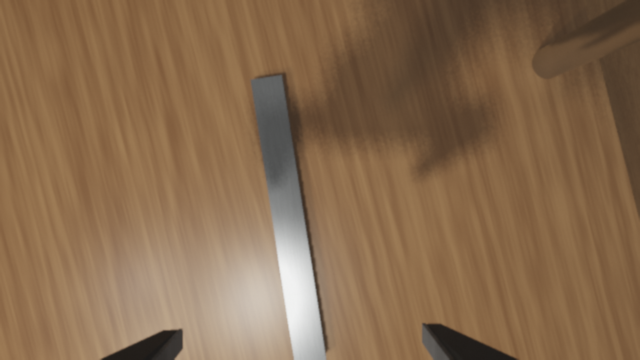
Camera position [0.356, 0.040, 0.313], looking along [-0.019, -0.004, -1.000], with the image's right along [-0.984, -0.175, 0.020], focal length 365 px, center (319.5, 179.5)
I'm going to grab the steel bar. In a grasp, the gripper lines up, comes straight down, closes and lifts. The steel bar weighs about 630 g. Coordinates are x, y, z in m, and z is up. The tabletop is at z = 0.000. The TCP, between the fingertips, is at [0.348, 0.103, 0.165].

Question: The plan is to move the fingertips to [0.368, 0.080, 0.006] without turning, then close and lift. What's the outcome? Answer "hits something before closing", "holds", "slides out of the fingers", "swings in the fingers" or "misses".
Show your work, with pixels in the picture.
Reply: Open fingertips: [231, 225] and [347, 223]
Their height above the table: 0.006 m
Way in: clear.
The fingers overlap it by 0.007 m from their tips.
Width at the pads: 0.026 m
Once gripped, the pads press on it about 10° from head-on.
Weight: about 630 g
Center of mass: [289, 219], 0.004 m horizontally from the middle of where it's gripped
The pads can hold that.
Answer: holds

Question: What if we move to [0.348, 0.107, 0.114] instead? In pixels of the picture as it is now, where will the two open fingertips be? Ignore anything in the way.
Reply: [214, 306] and [392, 302]

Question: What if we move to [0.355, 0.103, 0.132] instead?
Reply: [194, 307] and [389, 303]

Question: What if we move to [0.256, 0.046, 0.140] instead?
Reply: [415, 231] and [615, 227]
